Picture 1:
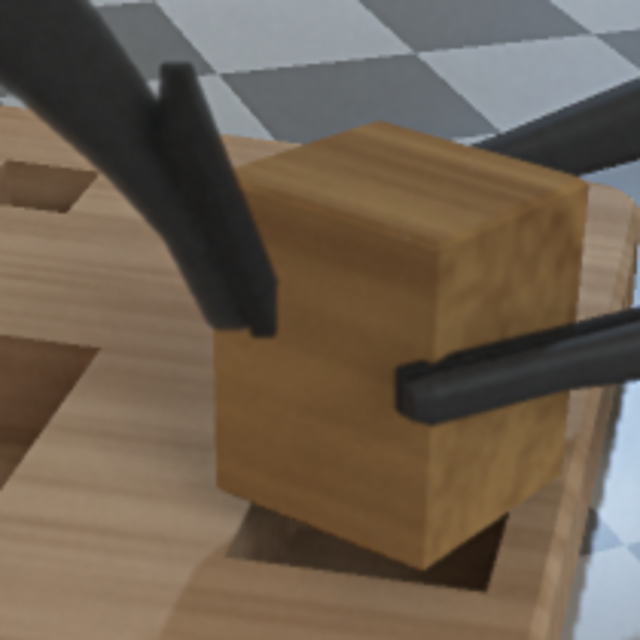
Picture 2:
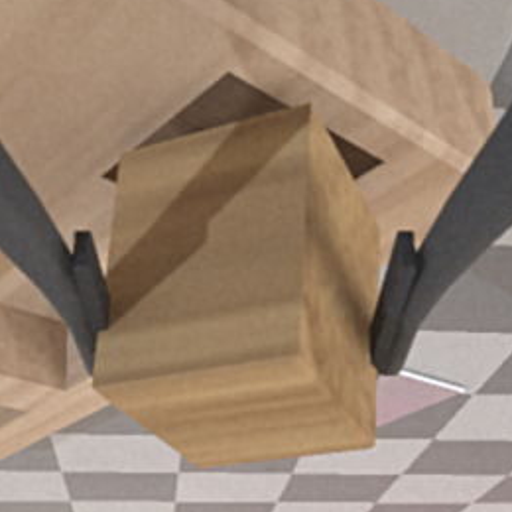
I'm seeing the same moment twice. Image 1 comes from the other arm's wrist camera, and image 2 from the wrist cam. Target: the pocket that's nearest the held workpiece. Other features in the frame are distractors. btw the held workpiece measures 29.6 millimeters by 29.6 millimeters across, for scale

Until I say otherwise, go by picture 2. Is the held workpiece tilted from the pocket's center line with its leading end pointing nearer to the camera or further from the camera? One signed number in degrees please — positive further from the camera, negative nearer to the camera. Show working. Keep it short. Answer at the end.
If it were straight, the held workpiece would be seen about 57° from end-on
It's seen about 53° from end-on
Its rear end leans 57 - 53 = 4° nearer to the camera, so its leading end points further from the camera
Answer: 4

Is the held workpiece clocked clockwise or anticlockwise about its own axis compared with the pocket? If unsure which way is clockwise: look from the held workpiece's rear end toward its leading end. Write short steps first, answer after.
Across its leading end, its midline runs from (176, 207) to (344, 168)
Matched to the pocket, that would run from (200, 227) to (322, 145)
So it's rolled about 24° clockwise
Answer: Clockwise

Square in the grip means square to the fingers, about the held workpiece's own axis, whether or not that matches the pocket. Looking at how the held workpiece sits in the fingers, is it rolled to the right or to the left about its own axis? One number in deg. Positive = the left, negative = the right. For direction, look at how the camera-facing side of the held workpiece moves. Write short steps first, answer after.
Across its leading end, its midline runs from (176, 207) to (344, 168)
Square in the fingers, that would run from (164, 182) to (349, 194)
So it's rolled about 25° to the left
Answer: 25

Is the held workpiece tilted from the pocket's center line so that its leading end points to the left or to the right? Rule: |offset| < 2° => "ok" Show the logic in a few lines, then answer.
Leading end at (257, 188)
30 mm back along its center line: (244, 366)
If it were straight, that would be at (262, 373)
The difference has a component of 17.3 px to the left
At about 6.98 px/mm, that's 17.3 / 6.98 = 2.5 mm
Its rear end leans asin(2.5 / 30) = 5° that way, so its leading end points to the right
Answer: Right

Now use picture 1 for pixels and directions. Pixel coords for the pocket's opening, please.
(384, 500)

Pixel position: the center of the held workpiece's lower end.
(393, 486)

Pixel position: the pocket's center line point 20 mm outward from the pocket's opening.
(384, 359)

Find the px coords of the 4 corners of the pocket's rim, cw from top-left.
(293, 418), (527, 449), (486, 592), (224, 557)

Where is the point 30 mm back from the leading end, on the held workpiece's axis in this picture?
(403, 250)

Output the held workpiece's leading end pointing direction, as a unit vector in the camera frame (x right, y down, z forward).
[-0.11, 0.85, 0.51]

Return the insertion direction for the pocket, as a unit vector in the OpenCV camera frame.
[-0.09, 0.79, 0.60]

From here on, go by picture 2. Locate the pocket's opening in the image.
(242, 169)

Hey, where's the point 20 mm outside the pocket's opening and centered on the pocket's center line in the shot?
(244, 289)

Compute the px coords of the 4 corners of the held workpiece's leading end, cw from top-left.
(128, 151), (308, 102), (374, 223), (216, 256)

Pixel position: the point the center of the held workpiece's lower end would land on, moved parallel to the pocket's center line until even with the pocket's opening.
(256, 168)

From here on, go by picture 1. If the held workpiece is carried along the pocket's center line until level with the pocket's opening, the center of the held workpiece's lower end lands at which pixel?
(393, 509)

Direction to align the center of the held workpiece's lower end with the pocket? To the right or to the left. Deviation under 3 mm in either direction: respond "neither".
neither

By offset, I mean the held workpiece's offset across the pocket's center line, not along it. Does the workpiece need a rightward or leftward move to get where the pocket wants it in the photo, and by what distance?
Leftward, 1.1 mm

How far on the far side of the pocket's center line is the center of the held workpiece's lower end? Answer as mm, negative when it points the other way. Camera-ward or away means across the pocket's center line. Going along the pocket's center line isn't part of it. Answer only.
-1.9
